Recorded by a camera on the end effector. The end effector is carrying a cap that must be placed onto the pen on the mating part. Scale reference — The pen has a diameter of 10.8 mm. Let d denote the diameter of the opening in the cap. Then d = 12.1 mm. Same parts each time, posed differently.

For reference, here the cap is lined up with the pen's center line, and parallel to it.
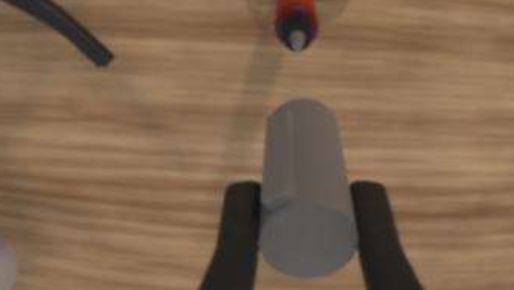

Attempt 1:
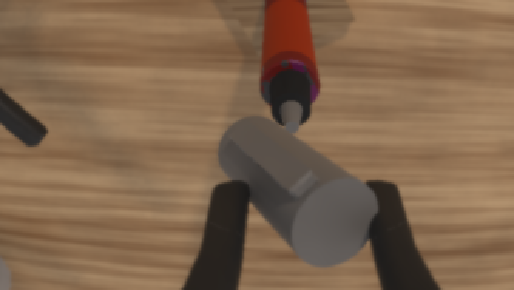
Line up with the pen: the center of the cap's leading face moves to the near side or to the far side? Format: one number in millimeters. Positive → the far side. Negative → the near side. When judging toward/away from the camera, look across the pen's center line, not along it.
-2.6
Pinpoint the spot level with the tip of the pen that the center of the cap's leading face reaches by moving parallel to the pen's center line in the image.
(252, 136)

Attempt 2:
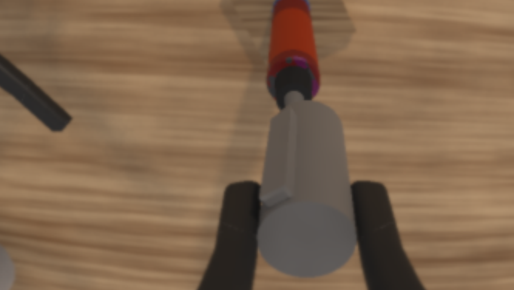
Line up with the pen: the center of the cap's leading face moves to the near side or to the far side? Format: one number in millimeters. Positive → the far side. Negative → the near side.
3.5
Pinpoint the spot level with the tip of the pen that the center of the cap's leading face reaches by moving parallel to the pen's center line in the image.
(305, 100)

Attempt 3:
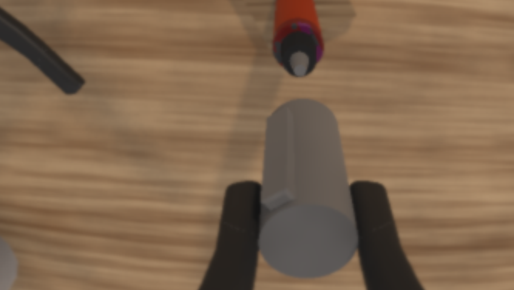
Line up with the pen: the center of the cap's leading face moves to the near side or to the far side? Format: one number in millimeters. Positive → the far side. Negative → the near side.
-3.8
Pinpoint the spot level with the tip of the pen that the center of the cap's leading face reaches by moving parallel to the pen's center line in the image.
(299, 84)

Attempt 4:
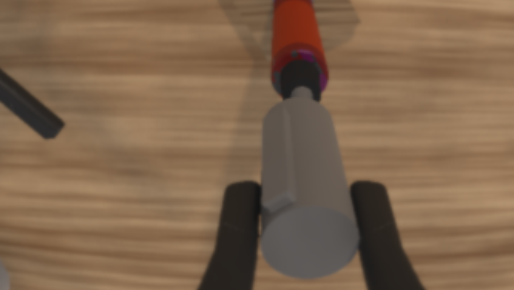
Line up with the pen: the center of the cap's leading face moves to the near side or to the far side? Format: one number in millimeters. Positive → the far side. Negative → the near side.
-0.1
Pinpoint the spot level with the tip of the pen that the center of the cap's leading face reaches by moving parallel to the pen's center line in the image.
(296, 111)

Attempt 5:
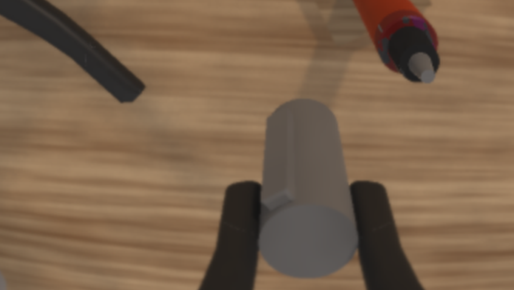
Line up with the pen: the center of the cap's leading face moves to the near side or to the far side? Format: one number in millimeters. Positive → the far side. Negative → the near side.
-3.0
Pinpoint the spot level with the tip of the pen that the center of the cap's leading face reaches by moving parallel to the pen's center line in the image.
(302, 128)

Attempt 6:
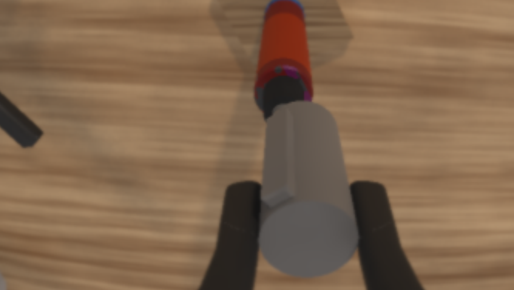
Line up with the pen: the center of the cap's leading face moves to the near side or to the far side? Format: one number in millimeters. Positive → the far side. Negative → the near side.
0.6
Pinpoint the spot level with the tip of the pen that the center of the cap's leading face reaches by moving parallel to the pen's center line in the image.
(301, 126)
